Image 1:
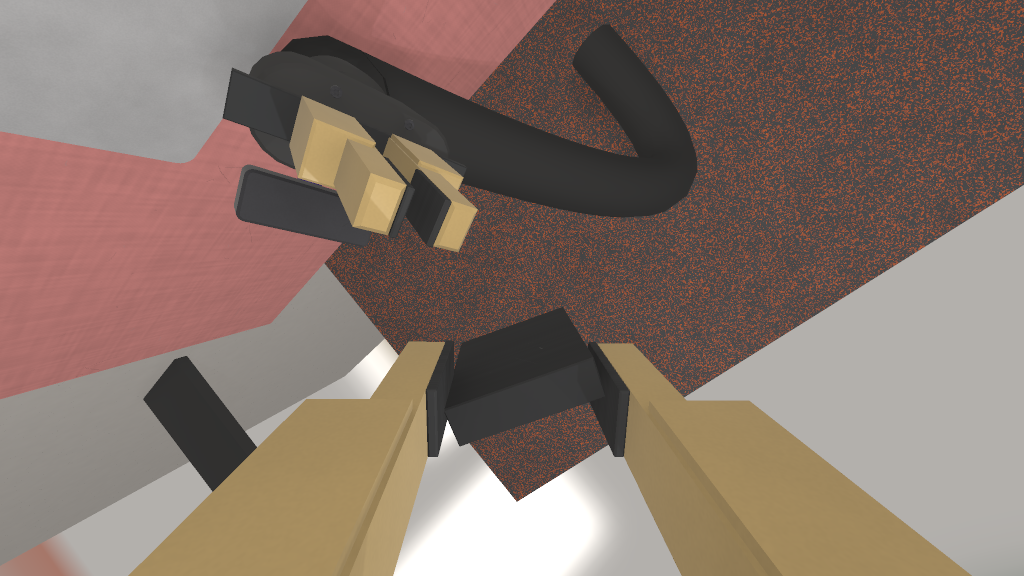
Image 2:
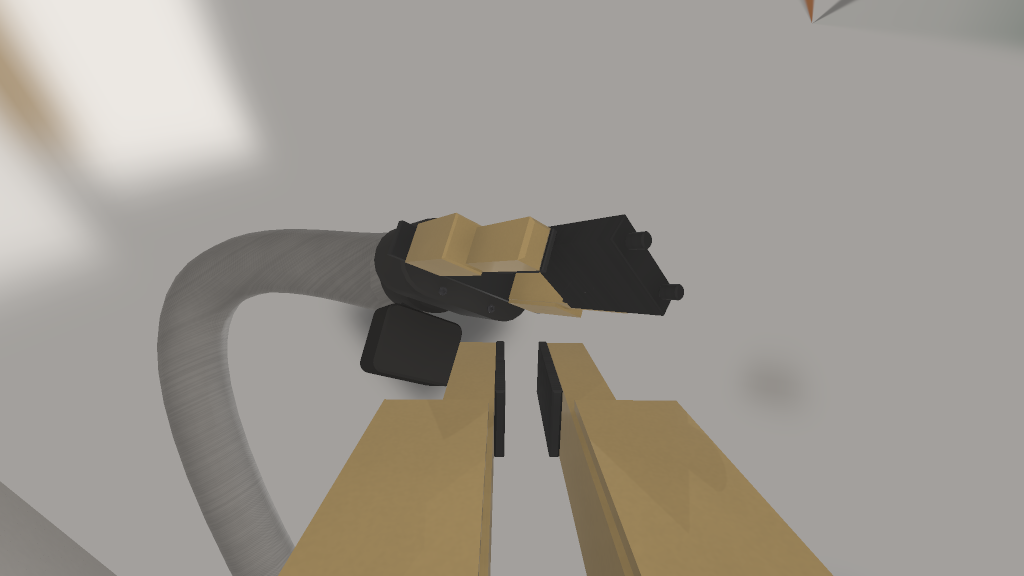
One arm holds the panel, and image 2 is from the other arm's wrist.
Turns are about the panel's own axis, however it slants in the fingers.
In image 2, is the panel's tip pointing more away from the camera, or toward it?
toward
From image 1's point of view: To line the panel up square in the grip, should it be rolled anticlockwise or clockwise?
clockwise
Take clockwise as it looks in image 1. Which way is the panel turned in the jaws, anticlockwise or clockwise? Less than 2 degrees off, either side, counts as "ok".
anticlockwise
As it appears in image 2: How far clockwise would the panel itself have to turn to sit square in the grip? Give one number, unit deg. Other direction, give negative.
-21
